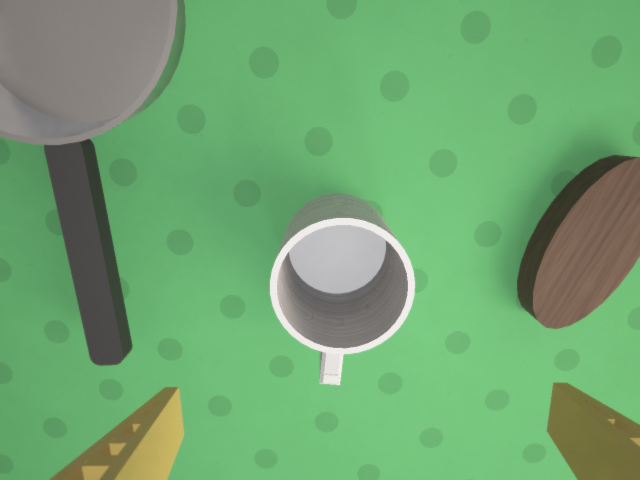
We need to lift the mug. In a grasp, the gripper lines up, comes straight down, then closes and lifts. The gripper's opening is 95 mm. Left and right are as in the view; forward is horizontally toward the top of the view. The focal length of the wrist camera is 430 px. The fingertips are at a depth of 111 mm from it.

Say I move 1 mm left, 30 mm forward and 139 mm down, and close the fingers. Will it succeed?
No.

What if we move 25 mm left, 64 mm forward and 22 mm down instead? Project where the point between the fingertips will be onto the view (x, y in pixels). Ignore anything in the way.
(271, 151)

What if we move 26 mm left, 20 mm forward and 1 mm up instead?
(261, 341)

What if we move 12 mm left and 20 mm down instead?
(319, 367)

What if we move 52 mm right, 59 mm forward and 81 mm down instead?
(477, 157)
